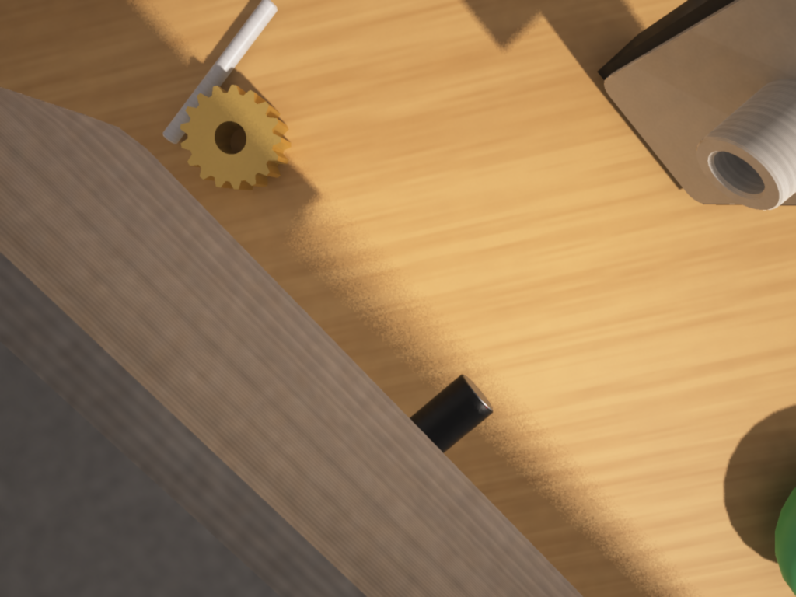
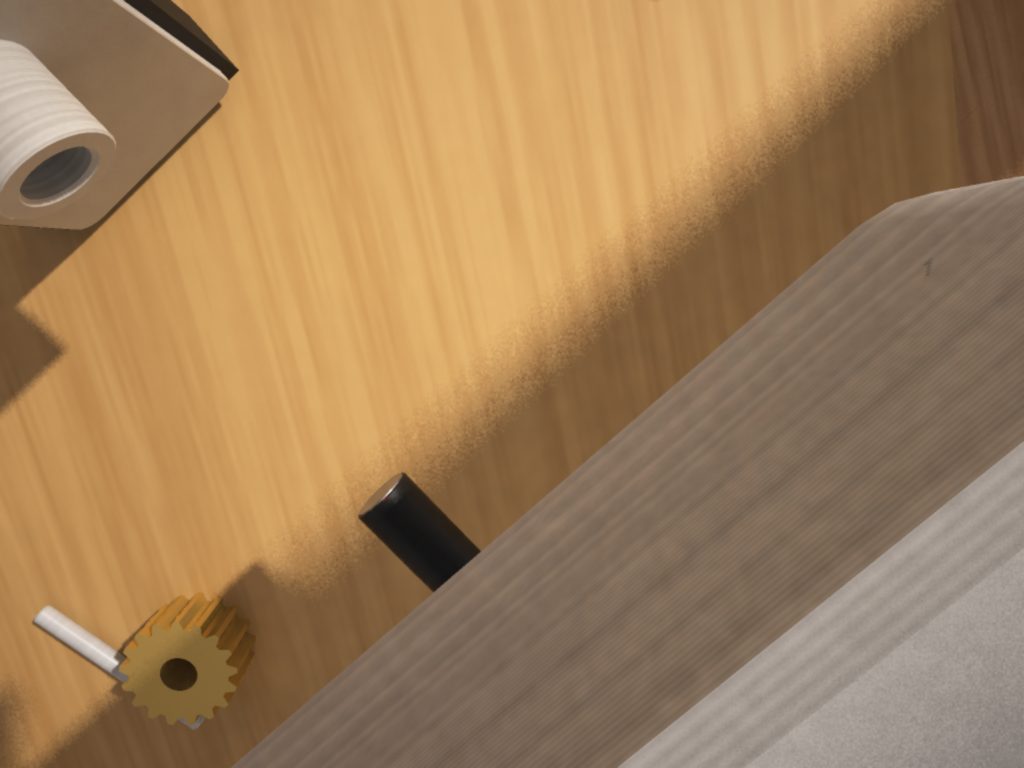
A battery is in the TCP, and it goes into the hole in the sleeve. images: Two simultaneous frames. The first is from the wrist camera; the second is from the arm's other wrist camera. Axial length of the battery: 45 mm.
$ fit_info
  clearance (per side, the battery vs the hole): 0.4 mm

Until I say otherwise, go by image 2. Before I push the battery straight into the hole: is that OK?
Yes. It's lined up and straight, so guide it straight in.
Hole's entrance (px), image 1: (735, 175)
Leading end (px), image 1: (478, 392)
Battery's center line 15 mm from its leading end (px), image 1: (426, 435)
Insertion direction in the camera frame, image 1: [0.74, -0.67, -0.12]
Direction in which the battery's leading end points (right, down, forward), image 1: [0.74, -0.66, -0.12]
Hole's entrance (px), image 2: (60, 177)
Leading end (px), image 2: (380, 493)
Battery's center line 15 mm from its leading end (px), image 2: (441, 555)
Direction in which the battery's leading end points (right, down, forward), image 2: [-0.66, -0.73, -0.17]
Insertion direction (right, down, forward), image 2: [-0.67, -0.73, -0.17]
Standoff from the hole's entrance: 67.8 mm
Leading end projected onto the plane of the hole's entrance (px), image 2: (62, 177)
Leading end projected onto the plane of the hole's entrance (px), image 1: (734, 175)

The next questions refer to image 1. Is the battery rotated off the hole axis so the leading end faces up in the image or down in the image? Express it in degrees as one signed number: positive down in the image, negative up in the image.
0
